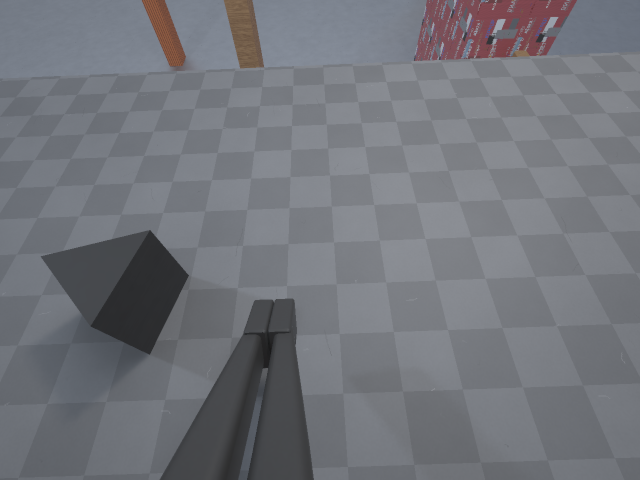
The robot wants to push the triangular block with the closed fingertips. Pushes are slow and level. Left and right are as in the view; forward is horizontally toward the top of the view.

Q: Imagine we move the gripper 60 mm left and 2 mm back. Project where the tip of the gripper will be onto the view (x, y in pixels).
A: [96, 323]

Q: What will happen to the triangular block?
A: It slides, and turns clockwise by about 40° (seen from above).
